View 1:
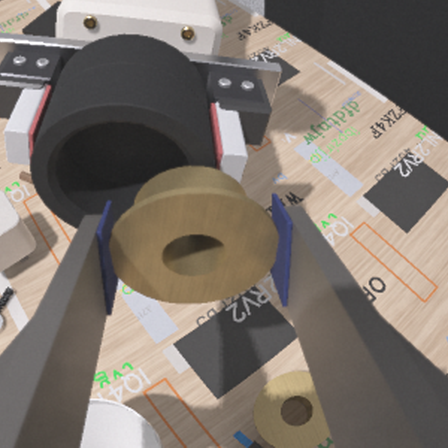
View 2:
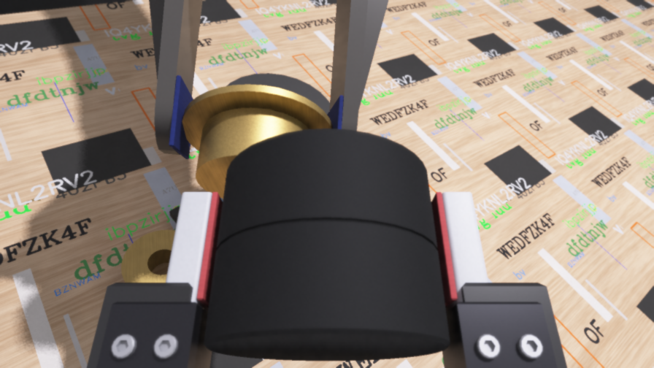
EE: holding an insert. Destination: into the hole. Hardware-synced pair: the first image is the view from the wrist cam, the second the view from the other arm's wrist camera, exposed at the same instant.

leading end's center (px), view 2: (255, 183)
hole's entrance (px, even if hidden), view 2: (326, 185)
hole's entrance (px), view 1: (122, 182)
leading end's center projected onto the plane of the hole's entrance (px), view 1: (190, 201)

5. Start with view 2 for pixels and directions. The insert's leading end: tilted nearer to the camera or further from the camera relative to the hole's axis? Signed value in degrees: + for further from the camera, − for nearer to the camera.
3

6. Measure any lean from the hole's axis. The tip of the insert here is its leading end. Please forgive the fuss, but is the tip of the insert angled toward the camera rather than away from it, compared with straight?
No
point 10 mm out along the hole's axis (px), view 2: (326, 153)
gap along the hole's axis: 4 mm
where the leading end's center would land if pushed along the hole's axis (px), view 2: (254, 194)
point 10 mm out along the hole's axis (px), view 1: (119, 208)
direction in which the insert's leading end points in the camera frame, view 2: [0.00, 0.91, -0.42]
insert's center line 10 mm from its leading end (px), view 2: (258, 151)
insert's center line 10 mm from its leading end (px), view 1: (193, 237)
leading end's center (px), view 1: (191, 210)

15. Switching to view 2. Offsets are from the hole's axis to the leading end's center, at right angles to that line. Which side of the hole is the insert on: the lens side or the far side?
the far side
